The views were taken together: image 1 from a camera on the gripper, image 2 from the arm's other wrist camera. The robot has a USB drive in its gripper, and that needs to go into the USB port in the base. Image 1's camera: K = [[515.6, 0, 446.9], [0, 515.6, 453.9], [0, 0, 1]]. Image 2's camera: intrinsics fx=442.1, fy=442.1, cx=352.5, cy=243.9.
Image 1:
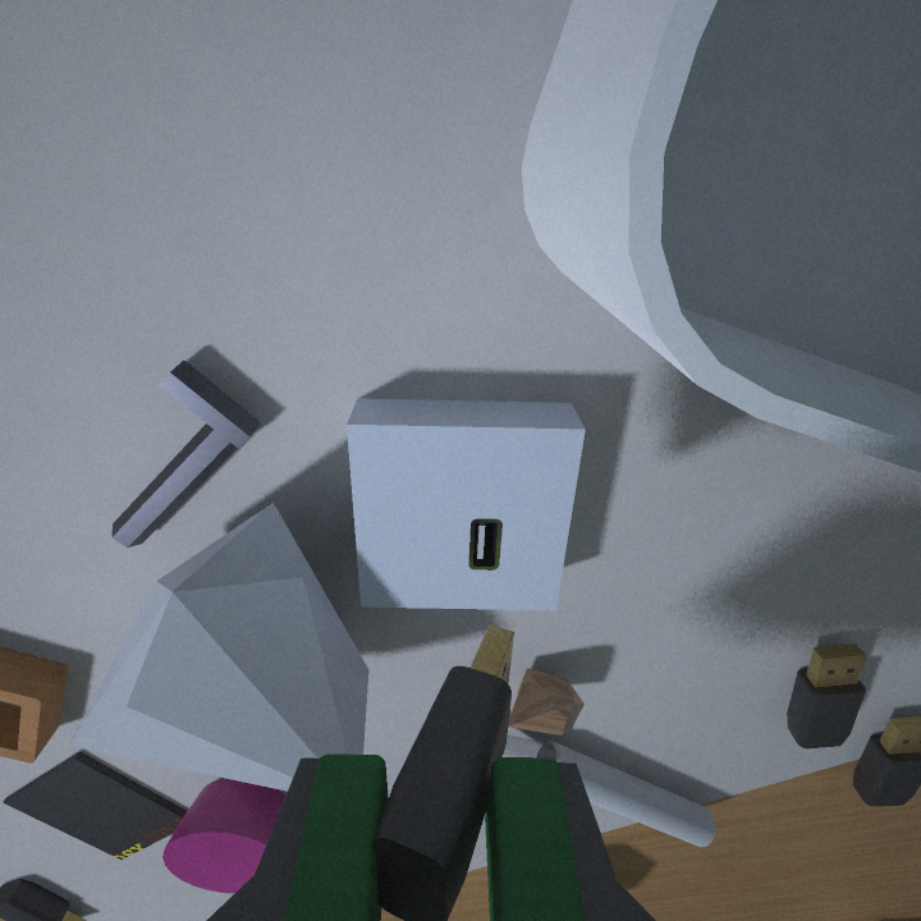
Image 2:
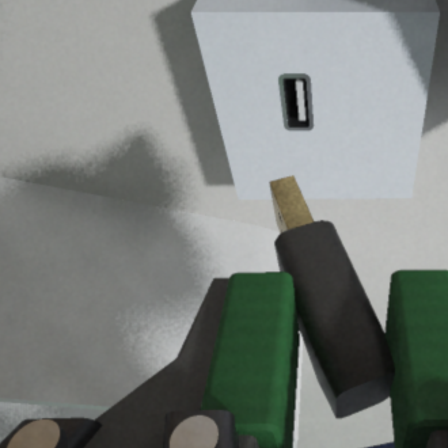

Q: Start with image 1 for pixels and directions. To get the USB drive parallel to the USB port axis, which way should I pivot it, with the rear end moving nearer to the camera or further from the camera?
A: Further
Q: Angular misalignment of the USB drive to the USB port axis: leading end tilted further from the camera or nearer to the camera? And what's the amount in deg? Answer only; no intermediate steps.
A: 9° further
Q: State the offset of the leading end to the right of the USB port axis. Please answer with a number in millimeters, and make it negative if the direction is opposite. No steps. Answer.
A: 0.6
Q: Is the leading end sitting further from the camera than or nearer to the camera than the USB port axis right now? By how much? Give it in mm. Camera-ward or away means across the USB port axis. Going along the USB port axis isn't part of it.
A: 0.4 mm nearer
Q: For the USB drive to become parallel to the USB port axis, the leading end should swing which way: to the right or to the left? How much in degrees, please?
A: 19° left
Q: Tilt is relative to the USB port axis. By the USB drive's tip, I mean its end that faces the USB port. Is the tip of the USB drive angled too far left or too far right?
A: Too far right
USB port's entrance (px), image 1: (485, 545)
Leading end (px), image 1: (499, 654)
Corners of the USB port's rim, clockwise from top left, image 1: (475, 522), (498, 522), (494, 566), (472, 566)
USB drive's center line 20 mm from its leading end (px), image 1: (461, 750)
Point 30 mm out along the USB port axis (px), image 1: (495, 651)
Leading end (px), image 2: (284, 200)
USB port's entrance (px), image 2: (296, 103)
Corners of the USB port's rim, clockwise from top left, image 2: (282, 77), (306, 77), (309, 127), (288, 127)
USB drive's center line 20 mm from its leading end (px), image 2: (321, 290)
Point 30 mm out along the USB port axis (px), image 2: (287, 194)
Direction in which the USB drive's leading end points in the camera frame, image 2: [-0.37, -0.77, 0.52]
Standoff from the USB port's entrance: 31.1 mm
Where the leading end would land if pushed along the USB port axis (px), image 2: (294, 105)
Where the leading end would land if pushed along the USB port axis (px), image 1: (487, 543)
